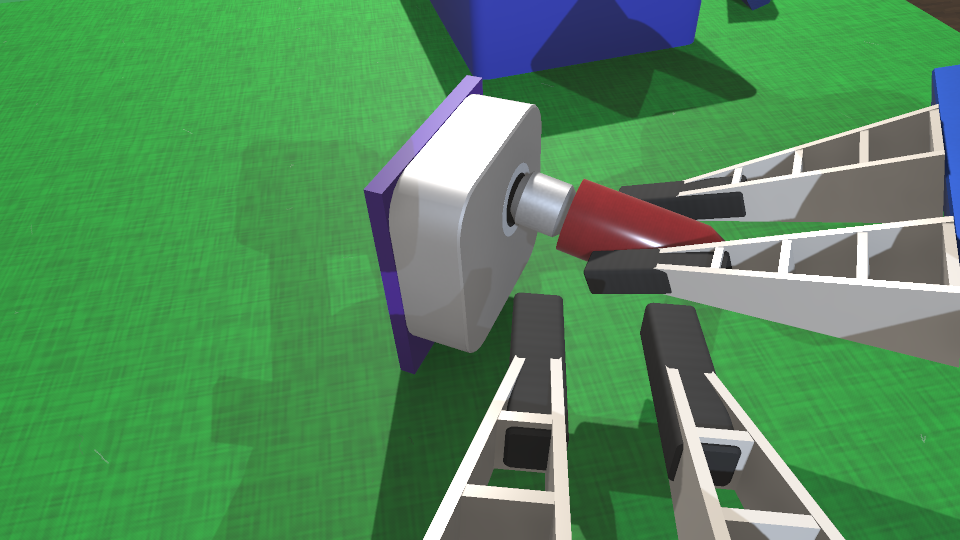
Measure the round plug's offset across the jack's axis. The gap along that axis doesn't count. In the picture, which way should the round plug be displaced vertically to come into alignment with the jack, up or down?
Down
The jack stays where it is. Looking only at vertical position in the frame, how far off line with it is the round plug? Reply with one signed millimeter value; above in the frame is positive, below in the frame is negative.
+1.5 mm
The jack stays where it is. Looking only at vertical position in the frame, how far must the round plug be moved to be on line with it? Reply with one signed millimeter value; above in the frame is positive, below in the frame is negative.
-1.5 mm
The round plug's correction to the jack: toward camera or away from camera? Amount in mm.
Away from camera, 3.3 mm.
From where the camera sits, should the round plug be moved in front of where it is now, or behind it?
behind
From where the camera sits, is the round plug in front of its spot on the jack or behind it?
in front
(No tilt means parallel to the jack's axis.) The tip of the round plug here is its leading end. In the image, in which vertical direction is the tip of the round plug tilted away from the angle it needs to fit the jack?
Up
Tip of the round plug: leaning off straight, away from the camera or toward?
Toward
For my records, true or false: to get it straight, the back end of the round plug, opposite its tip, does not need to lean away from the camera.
True
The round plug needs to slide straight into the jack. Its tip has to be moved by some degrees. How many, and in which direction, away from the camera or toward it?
7 degrees, away from the camera.
